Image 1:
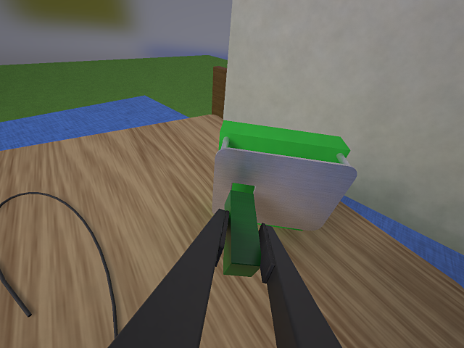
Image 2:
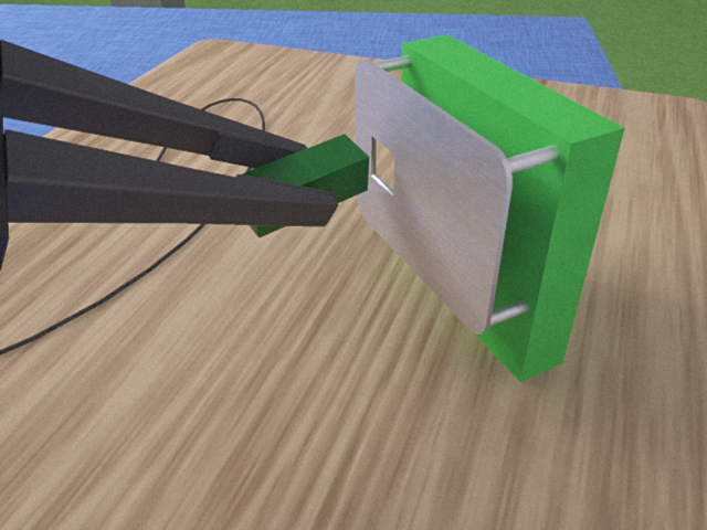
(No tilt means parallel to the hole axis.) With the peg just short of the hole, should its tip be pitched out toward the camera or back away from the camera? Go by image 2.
Out toward the camera
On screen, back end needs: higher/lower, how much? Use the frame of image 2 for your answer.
Higher, 7°
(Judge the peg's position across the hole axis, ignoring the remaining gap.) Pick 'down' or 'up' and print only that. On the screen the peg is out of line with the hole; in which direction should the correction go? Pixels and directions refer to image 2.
down
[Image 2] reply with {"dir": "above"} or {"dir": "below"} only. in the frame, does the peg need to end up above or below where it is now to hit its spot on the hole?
{"dir": "below"}
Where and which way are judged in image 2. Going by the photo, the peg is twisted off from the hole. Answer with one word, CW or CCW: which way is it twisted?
CW
